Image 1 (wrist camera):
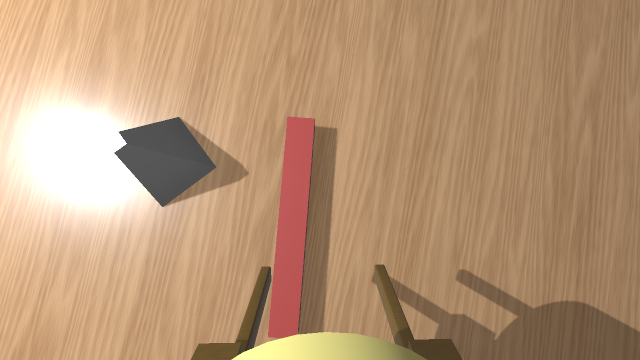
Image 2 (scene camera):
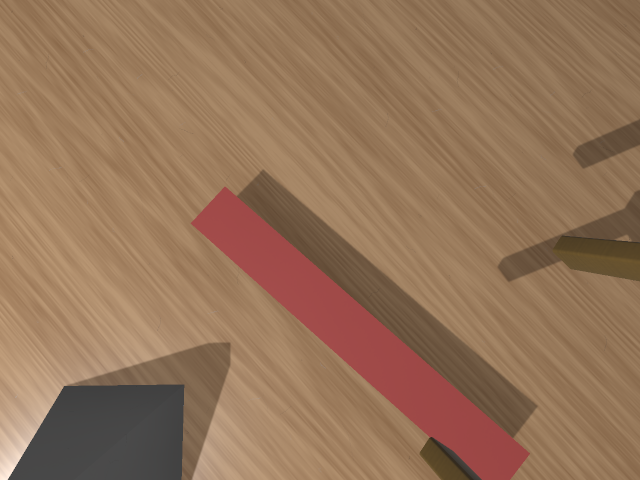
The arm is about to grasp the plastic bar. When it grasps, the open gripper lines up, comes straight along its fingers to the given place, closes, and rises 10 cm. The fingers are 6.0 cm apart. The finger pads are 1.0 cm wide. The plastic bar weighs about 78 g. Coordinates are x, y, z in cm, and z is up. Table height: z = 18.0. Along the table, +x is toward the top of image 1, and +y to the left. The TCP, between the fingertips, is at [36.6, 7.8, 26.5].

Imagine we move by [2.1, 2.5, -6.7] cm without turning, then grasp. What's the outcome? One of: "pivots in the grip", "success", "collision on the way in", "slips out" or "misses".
success

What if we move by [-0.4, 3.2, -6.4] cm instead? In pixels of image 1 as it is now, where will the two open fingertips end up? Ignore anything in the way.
[243, 262] and [320, 261]

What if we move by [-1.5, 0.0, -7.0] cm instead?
[284, 276] and [359, 274]

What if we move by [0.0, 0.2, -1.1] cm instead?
[270, 270] and [368, 268]

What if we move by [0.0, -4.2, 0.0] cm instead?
[344, 273] and [447, 271]
